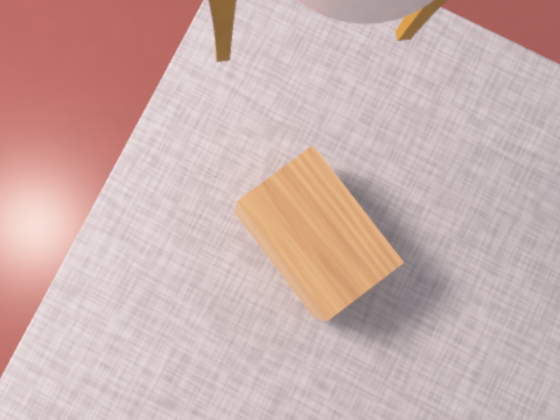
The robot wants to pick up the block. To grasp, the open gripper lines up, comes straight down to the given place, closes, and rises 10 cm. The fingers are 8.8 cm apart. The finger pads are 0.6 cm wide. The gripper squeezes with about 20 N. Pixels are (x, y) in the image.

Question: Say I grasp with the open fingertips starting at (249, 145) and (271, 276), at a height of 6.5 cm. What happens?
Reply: The fingers miss it, and close on air.
